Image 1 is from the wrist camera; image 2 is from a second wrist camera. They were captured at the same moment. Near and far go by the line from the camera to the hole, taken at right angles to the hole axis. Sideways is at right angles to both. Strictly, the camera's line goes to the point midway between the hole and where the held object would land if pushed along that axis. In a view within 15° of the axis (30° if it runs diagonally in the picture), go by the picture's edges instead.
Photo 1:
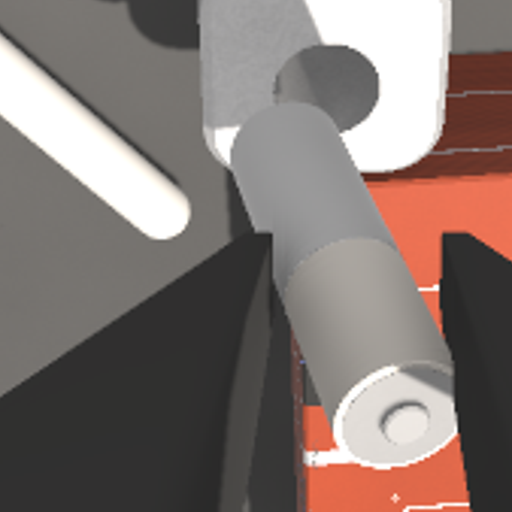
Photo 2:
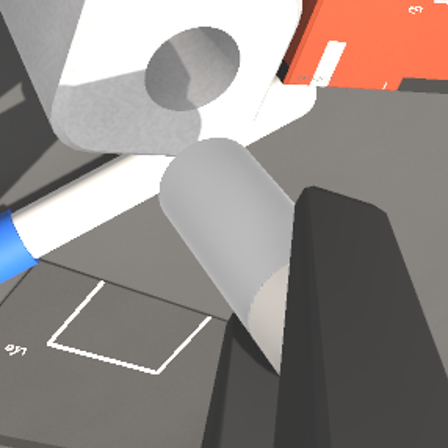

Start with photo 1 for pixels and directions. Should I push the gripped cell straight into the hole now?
Not yet. Tilt the gripped cell's tail end 10° to the left, pivoting on its tip. Move the gripped cell 7 mm to the right and 3 mm further from the camera. Then push it straight in.
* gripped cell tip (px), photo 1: x=284, y=149
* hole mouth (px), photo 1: x=327, y=90
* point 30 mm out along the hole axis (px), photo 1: x=349, y=222
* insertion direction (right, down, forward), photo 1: [-0.11, -0.61, 0.79]
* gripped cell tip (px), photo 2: x=206, y=182
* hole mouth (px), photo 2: x=193, y=69
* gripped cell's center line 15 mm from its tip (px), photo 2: x=252, y=240
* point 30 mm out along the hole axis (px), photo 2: x=274, y=206
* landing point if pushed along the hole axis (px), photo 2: x=165, y=107
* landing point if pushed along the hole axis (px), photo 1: x=276, y=78
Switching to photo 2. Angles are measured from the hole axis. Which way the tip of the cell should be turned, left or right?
It should be turned to the right.
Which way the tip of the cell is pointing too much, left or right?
It points too much to the left.
